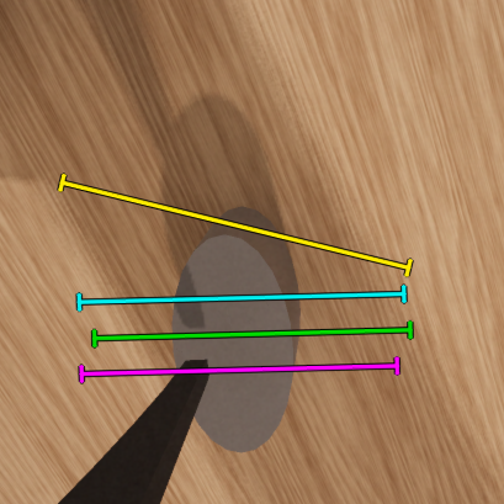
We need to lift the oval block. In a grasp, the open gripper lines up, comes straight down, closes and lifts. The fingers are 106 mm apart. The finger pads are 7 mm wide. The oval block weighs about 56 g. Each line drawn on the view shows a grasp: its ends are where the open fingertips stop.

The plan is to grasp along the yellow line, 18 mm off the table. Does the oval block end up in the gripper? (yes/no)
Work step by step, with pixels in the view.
Open fingertips: (62, 182) and (408, 267)
Way in: clear.
The fingers overlap it by 10 mm from their tips.
They meet a corner or a slope.
That's too steep for friction to hold.
Answer: no
